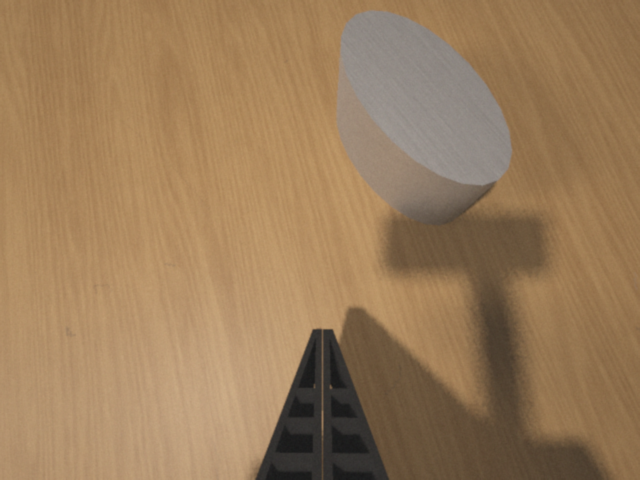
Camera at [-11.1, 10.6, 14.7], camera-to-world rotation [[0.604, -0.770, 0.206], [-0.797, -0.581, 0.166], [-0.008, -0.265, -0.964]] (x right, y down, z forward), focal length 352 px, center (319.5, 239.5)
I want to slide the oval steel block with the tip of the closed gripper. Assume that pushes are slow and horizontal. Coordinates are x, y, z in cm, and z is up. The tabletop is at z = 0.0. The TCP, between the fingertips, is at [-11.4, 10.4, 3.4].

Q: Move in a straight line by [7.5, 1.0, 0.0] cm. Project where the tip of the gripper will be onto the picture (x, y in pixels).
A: [427, 152]

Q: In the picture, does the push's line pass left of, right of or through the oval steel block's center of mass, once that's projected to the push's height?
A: Right of it

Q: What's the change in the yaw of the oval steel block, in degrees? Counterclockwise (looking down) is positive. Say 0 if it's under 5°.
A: 12

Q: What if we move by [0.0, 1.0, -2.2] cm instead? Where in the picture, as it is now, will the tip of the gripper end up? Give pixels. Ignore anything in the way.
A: [301, 330]

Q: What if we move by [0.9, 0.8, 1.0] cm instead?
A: [317, 307]

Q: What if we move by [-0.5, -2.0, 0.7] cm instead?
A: [370, 412]

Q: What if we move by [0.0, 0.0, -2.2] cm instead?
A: [322, 346]

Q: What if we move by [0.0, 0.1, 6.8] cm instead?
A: [313, 360]

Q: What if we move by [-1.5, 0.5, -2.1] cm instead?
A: [285, 372]

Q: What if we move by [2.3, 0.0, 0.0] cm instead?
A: [365, 289]
